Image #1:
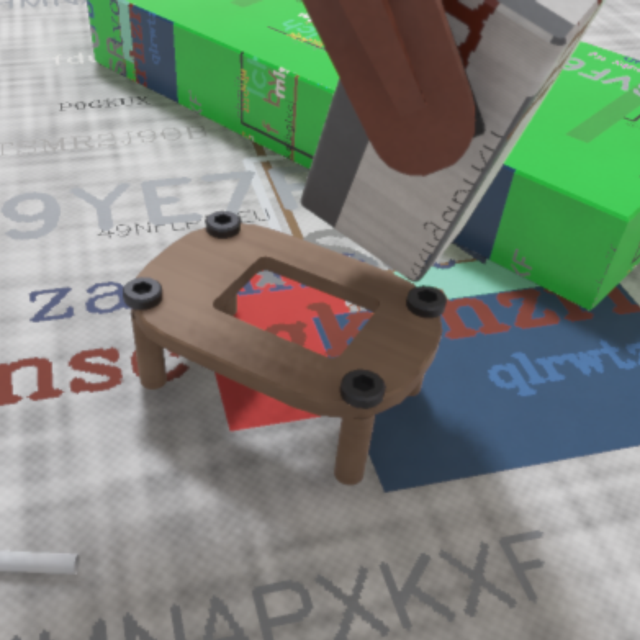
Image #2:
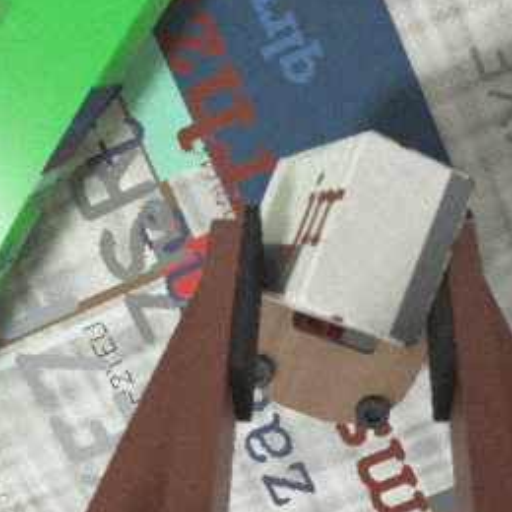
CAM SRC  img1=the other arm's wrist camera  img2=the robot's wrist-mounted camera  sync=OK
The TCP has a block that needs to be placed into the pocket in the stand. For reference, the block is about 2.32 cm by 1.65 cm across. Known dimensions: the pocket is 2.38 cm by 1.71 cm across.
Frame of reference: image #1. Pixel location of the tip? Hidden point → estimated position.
(381, 215)
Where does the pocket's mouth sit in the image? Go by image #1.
(296, 303)
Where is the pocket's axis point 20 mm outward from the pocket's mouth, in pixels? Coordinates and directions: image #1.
(303, 198)
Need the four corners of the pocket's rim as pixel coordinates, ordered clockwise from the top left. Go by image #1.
(208, 306), (262, 254), (383, 300), (336, 360)
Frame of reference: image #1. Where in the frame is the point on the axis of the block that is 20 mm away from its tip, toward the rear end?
(425, 122)
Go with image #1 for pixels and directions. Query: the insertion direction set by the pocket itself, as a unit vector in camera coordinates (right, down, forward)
[-0.03, 0.69, 0.72]
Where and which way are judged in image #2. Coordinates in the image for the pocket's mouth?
(354, 285)
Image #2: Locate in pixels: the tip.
(298, 237)
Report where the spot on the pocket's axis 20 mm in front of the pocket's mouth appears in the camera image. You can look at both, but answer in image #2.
(361, 317)
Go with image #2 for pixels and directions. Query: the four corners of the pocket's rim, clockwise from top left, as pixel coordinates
(335, 209), (421, 243), (373, 357), (288, 326)
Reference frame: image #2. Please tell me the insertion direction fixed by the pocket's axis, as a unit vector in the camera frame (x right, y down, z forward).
[-0.04, -0.26, 0.97]
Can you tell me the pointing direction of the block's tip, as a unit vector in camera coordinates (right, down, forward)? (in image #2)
[-0.30, -0.05, 0.95]
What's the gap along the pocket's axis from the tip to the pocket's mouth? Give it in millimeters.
12.1 mm
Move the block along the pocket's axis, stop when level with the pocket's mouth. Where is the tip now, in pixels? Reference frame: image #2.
(299, 223)
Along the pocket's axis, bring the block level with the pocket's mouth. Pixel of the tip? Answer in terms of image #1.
(372, 275)
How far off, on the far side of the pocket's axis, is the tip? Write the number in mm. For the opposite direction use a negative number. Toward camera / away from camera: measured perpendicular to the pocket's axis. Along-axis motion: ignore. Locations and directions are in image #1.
9.7
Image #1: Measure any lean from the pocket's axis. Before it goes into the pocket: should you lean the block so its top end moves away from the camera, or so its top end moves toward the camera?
away
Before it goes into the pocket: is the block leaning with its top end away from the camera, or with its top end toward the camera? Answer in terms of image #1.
toward
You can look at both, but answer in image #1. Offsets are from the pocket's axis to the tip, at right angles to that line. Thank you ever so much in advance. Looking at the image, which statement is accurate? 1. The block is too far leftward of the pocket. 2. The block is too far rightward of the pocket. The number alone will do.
2
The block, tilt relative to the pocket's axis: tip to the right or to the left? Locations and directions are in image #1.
left
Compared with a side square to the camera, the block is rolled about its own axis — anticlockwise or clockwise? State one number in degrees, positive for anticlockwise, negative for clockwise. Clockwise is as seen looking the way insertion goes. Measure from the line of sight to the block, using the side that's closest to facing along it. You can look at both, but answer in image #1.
-12
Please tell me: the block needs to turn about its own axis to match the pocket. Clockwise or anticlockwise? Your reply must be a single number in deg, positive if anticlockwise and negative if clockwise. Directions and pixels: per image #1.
3
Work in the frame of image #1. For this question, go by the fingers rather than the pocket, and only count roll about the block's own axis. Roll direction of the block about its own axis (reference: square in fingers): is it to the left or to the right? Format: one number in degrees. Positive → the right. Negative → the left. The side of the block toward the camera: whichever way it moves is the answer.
-22
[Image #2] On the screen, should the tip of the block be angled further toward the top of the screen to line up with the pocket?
Yes
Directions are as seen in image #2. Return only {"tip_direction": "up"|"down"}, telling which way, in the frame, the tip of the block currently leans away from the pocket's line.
{"tip_direction": "down"}
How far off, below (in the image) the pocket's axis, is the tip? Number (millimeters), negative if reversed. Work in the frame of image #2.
-11.9
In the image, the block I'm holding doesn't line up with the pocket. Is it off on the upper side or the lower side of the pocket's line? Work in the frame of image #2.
upper
